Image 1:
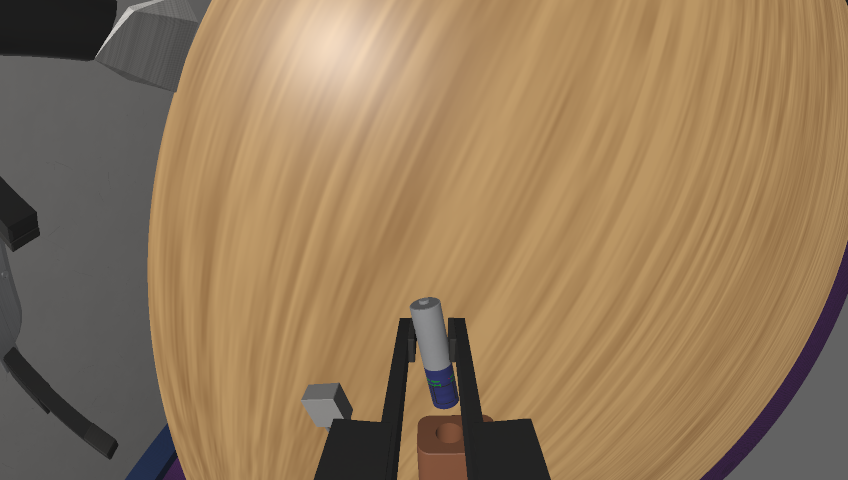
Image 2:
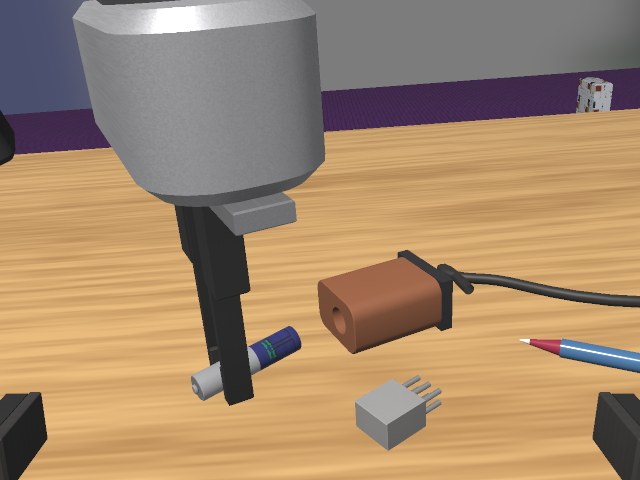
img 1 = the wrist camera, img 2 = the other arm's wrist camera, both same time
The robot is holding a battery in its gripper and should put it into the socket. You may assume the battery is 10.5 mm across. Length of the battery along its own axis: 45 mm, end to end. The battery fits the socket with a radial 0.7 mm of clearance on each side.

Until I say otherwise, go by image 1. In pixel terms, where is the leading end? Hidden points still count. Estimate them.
(446, 401)
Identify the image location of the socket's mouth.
(449, 432)
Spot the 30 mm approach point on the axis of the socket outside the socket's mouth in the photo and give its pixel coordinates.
(451, 385)
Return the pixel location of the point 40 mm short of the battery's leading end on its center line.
(426, 313)
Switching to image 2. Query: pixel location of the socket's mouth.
(338, 320)
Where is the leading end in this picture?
(294, 337)
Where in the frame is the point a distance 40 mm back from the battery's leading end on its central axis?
(206, 383)
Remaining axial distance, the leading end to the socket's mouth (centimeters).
2.11 cm
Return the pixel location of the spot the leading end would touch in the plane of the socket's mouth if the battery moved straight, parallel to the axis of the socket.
(341, 322)
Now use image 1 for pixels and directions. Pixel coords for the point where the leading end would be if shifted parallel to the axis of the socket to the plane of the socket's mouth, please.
(444, 433)
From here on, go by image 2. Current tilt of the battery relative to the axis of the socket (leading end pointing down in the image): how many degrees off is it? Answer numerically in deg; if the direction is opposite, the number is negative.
-9
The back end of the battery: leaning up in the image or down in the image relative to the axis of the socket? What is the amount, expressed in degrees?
down, 9 deg
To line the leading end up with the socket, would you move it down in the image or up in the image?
up
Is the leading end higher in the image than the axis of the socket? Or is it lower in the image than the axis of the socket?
lower
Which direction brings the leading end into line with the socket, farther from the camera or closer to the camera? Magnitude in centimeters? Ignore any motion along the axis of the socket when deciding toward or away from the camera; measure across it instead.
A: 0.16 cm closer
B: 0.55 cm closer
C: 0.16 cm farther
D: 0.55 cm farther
C
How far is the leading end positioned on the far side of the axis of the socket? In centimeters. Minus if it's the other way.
-0.16
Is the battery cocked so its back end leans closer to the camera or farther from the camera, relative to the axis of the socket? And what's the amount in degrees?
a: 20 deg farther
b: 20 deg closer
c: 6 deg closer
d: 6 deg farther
c
